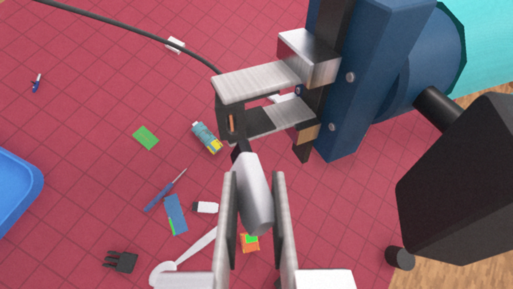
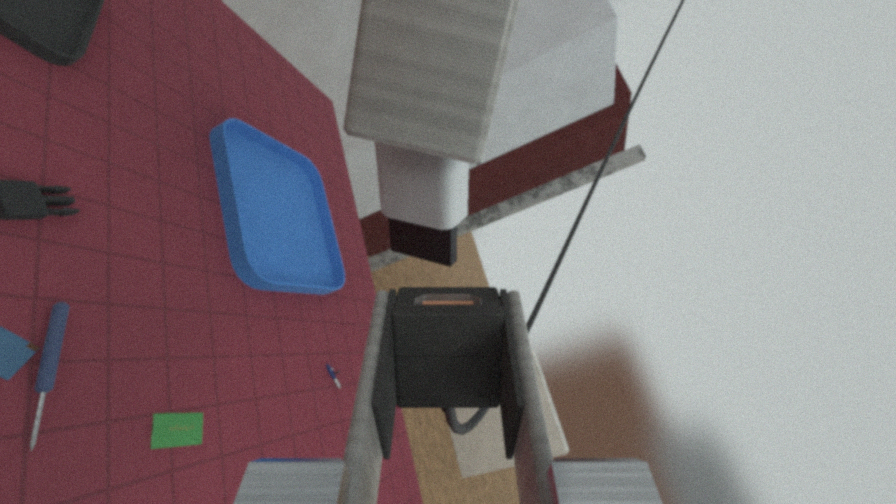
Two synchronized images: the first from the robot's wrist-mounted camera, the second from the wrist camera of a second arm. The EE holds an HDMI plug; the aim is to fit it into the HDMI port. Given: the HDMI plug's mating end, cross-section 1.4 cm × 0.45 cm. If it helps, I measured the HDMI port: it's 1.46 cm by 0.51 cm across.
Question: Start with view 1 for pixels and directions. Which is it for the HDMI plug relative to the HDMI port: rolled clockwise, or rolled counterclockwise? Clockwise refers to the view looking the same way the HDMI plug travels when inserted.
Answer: Clockwise
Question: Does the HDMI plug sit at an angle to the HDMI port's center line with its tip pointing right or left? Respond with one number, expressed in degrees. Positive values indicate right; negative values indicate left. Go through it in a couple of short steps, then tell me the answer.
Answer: Tip at (237, 148)
30 mm back along its center line: (255, 205)
If it were straight, that would be at (240, 207)
The difference has a component of 14.3 px right
At about 2.53 px/mm, that's 14.3 / 2.53 = 5.7 mm
Its back end leans asin(5.7 / 30) = 11° that way, so its tip points left
=> -11
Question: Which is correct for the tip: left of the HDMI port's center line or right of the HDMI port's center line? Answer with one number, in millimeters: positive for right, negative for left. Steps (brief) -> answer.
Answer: Tip at (237, 148), HDMI port at (231, 124)
Gap along the axis ≈ 11.4 mm
Pushed straight in, it lands at (237, 131)
Its miss has a component of 5.2 px right
Scale that way ≈ 2.0 px/mm
Offset = 5.2 / 2.0 = 2.6 mm
=> 2.6
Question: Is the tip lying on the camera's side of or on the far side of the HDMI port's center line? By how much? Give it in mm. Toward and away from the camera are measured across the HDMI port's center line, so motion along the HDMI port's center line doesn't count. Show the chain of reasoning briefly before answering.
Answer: View 1: tip at (237, 148), HDMI port at (231, 124)
View 2: tip at (425, 254), HDMI port at (448, 299)
Let g be the gap along the axis, d the offset away from view 1's camera, and s the offset to the right in view 1
s ≈ 2.6 mm
In view 1 it looks 11.2 mm out along the axis: 0.71 g + 0.71 d - 0.01 s = 11.2
In view 2 it looks -4.7 mm across the axis (right is positive): -1.0 d - 0.04 s = -4.7
Solving: g = 11.2 mm, d = 4.6 mm
=> Far side, 4.6 mm
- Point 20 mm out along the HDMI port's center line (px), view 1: (232, 157)
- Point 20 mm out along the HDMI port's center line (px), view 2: (448, 211)
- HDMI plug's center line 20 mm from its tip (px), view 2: (422, 159)
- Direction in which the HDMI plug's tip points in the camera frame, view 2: [0.00, 0.86, 0.51]
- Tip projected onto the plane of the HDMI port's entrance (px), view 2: (426, 304)
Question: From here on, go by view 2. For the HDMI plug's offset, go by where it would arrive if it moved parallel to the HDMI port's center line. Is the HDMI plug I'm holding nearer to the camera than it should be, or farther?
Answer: It's nearer than it should be.
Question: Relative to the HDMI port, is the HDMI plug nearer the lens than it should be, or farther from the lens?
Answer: Nearer
